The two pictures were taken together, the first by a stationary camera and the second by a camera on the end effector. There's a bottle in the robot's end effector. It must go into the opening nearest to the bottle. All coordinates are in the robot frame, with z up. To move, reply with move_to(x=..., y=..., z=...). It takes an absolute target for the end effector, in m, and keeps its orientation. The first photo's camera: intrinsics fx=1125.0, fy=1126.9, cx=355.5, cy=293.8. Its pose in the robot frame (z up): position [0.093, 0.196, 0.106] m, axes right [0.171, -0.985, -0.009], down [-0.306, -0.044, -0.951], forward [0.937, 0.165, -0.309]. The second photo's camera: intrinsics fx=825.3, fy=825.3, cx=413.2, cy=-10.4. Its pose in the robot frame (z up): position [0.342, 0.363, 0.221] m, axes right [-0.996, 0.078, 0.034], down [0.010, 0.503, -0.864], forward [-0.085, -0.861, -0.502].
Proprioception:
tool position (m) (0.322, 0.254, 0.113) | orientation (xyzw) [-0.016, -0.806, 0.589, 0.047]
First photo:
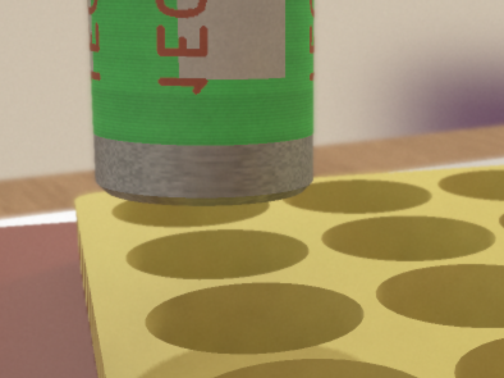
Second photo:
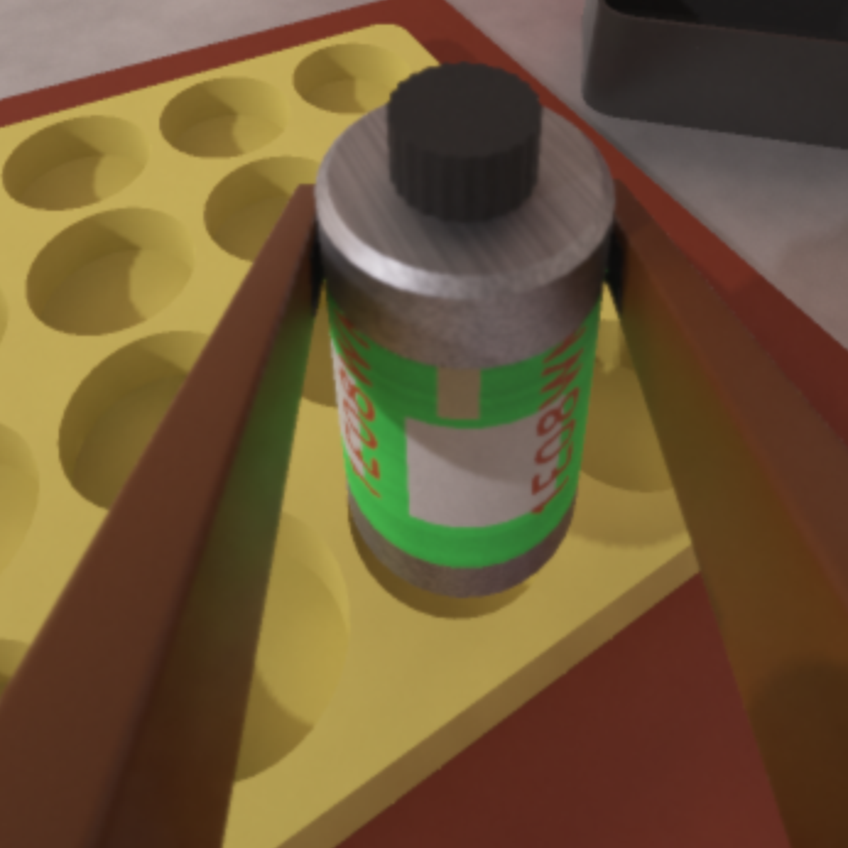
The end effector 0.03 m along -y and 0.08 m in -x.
move_to(x=0.242, y=0.224, z=0.113)

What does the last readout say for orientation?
[-0.016, -0.806, 0.589, 0.047]

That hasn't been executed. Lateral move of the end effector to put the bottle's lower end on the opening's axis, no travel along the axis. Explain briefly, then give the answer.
Now at (0.322, 0.254, 0.113)
Move by (-0.001, -0.010, 0.000)
x: 0.322 - 0.001 = 0.321
y: 0.254 - 0.010 = 0.244
z: 0.113 + 0.000 = 0.113
Final answer: move_to(x=0.321, y=0.244, z=0.113)
